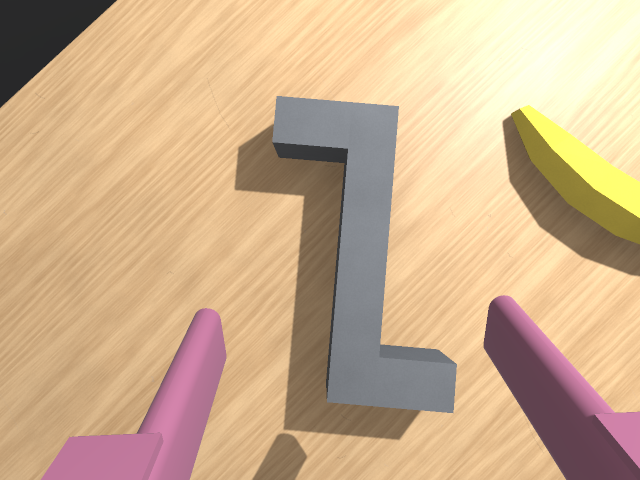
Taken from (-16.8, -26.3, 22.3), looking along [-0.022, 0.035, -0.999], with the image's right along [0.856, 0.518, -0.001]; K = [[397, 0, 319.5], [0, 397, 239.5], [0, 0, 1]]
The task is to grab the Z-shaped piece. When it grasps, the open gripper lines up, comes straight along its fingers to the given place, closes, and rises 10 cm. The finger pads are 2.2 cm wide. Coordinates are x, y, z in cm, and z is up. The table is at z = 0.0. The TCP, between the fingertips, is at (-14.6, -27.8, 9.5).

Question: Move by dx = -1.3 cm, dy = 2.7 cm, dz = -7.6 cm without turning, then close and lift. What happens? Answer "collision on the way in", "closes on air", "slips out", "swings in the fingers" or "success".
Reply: success

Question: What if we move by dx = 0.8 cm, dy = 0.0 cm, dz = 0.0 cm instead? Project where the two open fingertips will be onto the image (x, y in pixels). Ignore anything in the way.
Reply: (243, 349) and (506, 338)

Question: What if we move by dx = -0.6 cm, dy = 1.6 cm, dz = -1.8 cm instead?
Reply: (243, 281) and (472, 271)

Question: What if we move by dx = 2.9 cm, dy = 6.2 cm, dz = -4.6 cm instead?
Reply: (378, 228) and (568, 220)

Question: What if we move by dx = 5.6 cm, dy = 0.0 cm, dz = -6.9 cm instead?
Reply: (355, 368) and (525, 360)
